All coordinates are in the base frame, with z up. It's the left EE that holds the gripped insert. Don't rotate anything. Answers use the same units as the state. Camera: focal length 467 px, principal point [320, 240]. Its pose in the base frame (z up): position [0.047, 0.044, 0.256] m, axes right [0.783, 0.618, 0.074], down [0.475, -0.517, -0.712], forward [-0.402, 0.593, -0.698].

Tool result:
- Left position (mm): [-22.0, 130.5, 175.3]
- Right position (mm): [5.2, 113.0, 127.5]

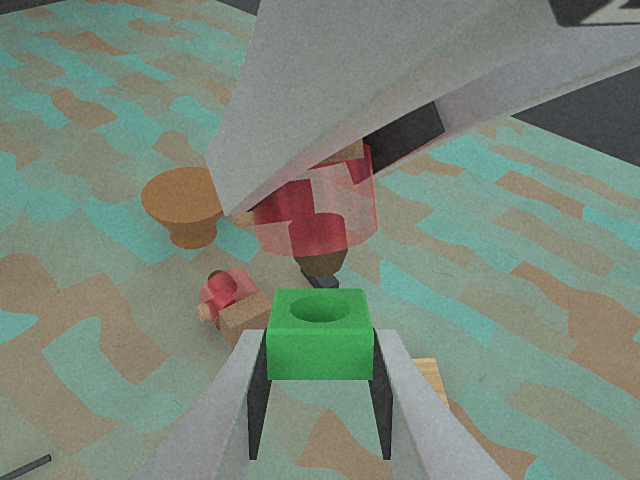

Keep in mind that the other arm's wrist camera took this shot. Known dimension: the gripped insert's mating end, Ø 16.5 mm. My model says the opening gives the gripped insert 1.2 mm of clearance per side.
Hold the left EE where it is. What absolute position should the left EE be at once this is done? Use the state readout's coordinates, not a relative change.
[-22.0, 130.5, 175.3]
